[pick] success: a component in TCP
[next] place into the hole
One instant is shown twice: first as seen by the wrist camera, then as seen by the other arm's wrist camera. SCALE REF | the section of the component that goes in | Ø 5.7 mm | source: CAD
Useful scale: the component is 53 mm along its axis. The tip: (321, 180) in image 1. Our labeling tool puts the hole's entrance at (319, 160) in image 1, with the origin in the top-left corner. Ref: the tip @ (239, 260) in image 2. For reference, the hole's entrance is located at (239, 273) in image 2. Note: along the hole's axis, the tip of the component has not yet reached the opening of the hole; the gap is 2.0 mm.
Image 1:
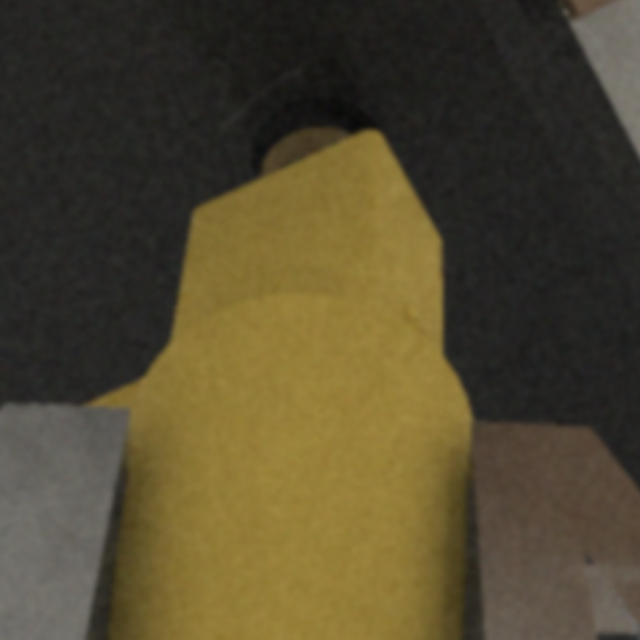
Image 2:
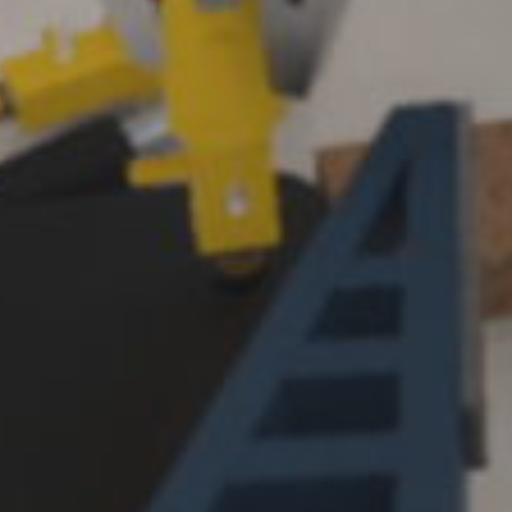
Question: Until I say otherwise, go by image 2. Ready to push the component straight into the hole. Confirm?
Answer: Yes. It's lined up and straight, so guide it straight in.
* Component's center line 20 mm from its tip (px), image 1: (303, 418)
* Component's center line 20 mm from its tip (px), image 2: (225, 124)
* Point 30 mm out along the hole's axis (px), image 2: (219, 66)
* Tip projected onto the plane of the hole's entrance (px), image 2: (240, 273)
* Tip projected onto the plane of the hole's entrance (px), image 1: (323, 160)
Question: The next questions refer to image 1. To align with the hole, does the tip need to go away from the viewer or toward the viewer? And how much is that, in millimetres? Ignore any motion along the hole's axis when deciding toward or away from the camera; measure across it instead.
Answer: 0 mm
